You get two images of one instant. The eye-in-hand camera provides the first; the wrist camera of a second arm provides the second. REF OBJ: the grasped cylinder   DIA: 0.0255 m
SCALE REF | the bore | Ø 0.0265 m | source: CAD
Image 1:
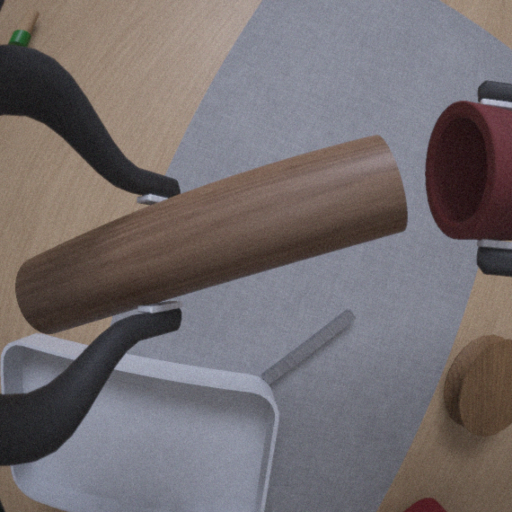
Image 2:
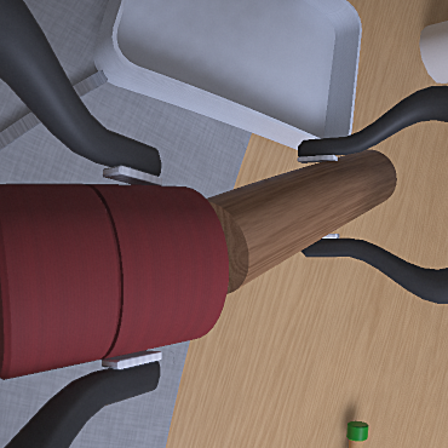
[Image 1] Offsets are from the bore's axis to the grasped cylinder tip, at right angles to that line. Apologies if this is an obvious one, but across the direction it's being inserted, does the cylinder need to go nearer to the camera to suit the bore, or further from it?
nearer
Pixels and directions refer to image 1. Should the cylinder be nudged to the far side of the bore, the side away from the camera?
No
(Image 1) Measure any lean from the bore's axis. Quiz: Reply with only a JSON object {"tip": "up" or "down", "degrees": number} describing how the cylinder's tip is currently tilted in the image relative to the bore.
{"tip": "up", "degrees": 17}
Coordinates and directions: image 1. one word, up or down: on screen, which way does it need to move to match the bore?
up
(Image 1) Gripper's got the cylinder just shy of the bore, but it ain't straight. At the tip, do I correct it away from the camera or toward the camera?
Away
